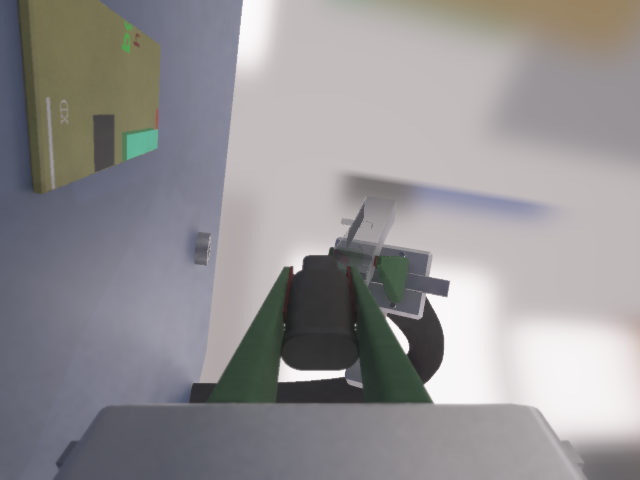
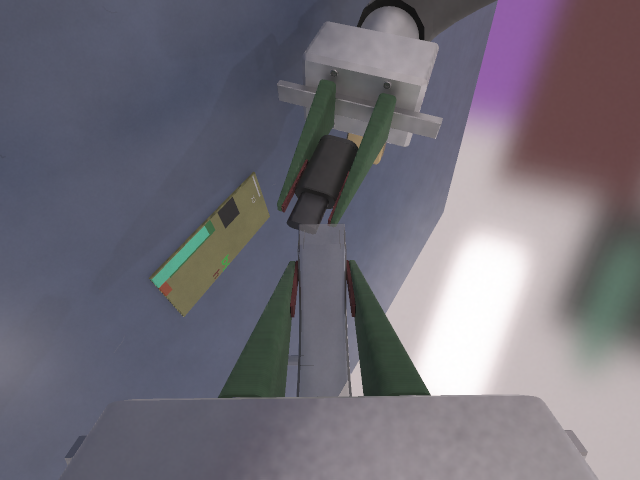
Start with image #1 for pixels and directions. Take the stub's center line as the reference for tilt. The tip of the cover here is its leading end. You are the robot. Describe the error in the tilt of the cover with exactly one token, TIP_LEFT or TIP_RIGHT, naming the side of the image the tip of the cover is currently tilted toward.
TIP_LEFT
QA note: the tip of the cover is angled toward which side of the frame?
Left
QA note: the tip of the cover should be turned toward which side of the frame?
Right
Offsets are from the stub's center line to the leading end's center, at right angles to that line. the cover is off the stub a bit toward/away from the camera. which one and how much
away, 13.8 mm
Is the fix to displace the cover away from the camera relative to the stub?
No
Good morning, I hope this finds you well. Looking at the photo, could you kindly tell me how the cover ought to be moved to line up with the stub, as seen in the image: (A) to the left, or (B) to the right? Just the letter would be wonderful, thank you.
A
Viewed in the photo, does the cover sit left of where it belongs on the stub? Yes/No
No
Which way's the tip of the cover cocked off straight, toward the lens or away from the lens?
Away
